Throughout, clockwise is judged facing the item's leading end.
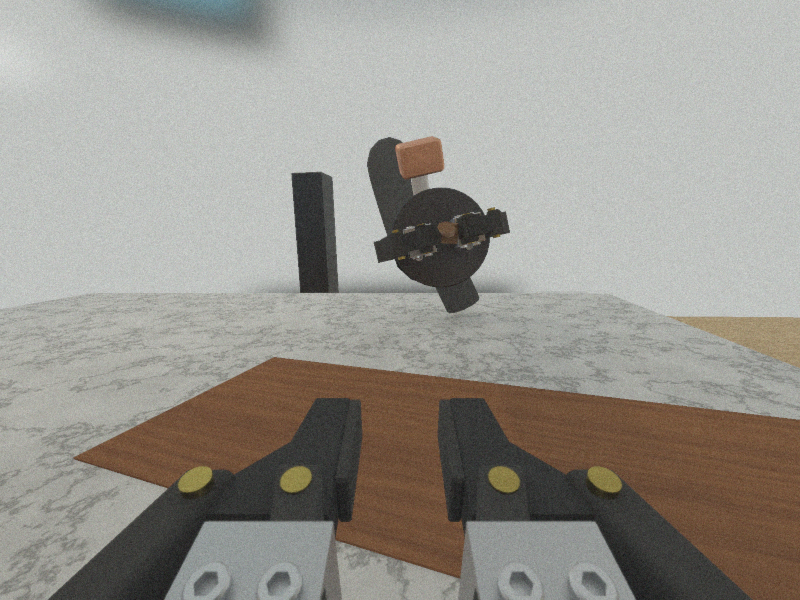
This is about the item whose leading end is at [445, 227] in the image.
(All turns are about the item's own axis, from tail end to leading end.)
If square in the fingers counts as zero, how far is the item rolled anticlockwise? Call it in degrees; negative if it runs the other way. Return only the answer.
-16.0
